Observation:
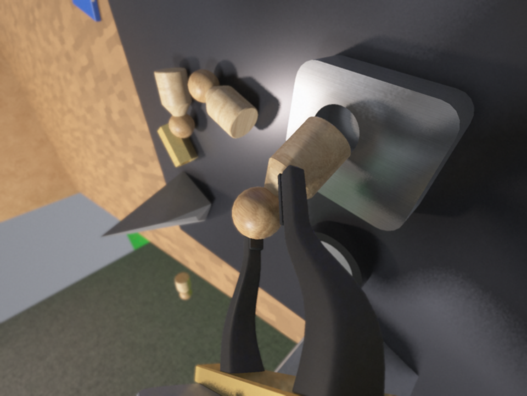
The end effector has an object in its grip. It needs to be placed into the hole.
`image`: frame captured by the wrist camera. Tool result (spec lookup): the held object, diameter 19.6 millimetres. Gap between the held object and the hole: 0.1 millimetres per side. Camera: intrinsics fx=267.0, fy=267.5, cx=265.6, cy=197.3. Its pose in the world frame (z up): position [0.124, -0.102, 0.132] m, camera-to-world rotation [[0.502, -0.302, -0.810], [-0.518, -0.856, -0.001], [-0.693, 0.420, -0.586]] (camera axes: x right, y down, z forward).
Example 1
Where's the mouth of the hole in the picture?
(334, 131)
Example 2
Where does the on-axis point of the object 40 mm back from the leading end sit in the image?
(249, 222)
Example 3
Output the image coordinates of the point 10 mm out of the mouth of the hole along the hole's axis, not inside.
(318, 139)
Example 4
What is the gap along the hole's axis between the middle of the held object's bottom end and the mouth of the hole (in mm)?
7 mm
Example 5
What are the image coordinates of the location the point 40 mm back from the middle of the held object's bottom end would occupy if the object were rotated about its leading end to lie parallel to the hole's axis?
(242, 181)
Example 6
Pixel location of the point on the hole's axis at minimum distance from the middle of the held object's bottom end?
(323, 137)
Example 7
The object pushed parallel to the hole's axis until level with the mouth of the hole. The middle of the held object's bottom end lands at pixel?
(339, 131)
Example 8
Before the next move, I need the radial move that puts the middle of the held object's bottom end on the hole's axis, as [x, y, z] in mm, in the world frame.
[-2.0, 1.0, 0.0]
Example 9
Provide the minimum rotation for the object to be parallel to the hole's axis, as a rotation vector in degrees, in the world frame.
[-17, 31, 0]
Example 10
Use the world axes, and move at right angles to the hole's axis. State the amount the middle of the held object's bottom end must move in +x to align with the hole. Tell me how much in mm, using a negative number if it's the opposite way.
-2
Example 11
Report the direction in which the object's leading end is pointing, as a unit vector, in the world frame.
[0.50, 0.27, -0.82]
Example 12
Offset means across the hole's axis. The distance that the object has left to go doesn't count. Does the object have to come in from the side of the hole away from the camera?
No
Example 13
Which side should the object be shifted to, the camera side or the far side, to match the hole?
The far side, 2 mm.
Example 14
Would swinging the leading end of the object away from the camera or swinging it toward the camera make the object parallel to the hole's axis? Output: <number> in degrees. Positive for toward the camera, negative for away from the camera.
-29
